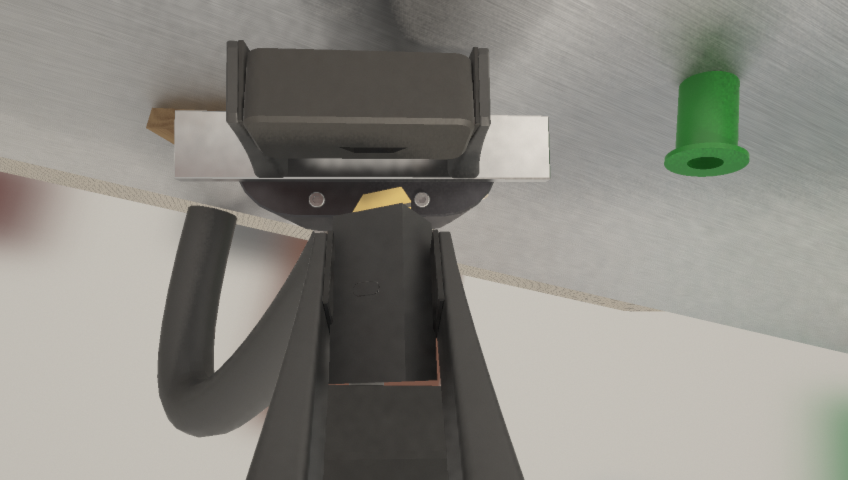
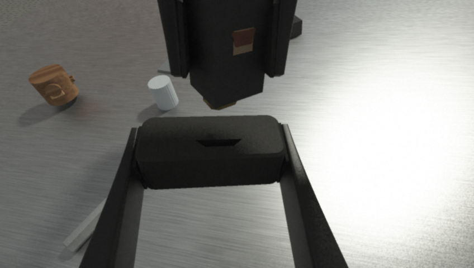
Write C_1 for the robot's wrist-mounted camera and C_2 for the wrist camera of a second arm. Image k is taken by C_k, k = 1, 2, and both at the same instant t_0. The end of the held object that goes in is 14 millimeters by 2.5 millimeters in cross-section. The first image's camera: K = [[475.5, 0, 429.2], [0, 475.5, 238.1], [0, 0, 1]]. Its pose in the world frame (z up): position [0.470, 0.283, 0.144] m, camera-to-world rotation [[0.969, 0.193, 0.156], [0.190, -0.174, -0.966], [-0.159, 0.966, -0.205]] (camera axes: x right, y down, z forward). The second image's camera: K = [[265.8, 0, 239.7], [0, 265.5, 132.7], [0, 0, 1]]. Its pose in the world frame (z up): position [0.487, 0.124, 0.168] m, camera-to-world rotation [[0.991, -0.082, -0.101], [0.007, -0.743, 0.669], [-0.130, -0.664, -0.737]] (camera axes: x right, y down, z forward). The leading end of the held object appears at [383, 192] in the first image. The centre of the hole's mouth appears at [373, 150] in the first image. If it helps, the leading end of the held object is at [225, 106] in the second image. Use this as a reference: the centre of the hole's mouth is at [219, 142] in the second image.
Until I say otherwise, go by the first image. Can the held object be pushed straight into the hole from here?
No. Tilt the held object's back end 4° away from the viewer, pivoting on its leading end. Roll it 29° clockwise, as seen from its back end. Shift the held object 2.2 mm to the left and 4.5 mm away from the viewer. Then guide it straight in.
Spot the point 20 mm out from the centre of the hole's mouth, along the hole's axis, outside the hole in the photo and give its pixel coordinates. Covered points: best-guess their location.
[373, 235]
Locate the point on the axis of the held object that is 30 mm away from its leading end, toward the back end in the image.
[384, 333]
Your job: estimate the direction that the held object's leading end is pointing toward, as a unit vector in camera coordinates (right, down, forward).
[-0.03, -0.96, 0.29]
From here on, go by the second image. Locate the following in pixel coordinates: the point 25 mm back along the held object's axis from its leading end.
[227, 21]
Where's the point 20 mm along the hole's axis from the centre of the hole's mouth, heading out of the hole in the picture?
[219, 92]
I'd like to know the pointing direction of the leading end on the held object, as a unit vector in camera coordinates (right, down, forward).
[-0.05, 0.75, 0.66]
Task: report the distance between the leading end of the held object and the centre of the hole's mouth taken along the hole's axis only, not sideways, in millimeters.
11.6 mm
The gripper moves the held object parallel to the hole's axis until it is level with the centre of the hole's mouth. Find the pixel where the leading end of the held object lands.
[225, 132]
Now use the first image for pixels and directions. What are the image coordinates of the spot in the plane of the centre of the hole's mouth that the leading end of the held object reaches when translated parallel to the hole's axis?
[383, 142]
